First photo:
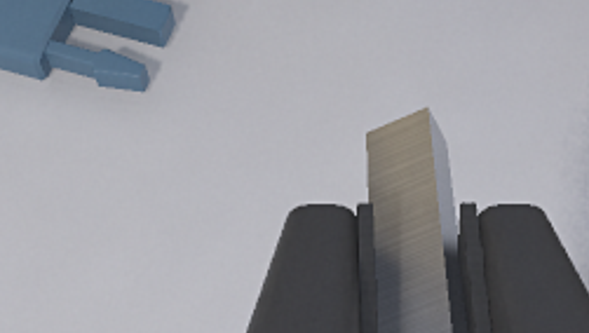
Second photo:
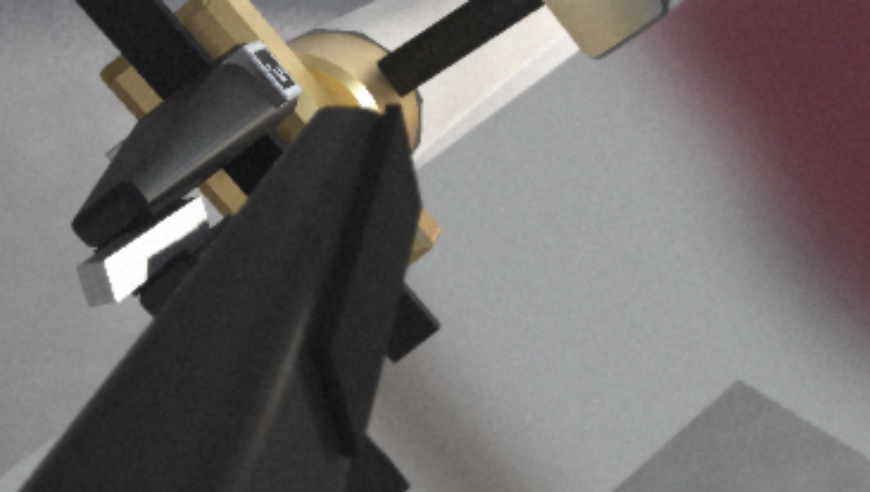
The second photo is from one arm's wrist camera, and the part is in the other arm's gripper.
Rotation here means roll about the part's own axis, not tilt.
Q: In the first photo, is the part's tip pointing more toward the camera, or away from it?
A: Away
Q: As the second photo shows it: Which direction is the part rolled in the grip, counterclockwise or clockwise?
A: Clockwise
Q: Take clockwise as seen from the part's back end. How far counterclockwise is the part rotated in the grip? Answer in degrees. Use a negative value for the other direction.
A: 26
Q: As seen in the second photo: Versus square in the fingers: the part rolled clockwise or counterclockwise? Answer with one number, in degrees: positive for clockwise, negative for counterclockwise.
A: 26
